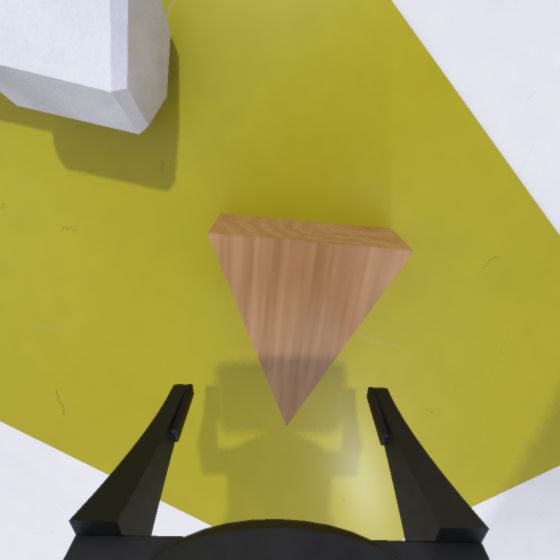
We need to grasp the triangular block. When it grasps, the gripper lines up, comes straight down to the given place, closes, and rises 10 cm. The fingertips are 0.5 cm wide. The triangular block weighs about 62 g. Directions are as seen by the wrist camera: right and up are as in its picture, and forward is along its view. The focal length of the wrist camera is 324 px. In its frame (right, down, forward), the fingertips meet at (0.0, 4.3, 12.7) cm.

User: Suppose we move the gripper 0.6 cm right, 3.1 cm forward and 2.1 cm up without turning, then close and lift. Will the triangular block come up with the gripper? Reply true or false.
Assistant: true

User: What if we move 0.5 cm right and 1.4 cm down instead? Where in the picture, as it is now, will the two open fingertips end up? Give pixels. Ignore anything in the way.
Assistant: (205, 423) and (378, 426)

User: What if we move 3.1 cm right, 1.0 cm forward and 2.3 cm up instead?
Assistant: (273, 325) and (434, 328)

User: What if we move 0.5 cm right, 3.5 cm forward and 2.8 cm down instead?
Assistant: (222, 420) and (358, 423)

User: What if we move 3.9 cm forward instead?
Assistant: (214, 362) and (346, 365)

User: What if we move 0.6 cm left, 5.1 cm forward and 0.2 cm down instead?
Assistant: (207, 361) and (330, 363)

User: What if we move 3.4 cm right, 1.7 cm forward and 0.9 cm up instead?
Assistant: (280, 354) and (433, 356)
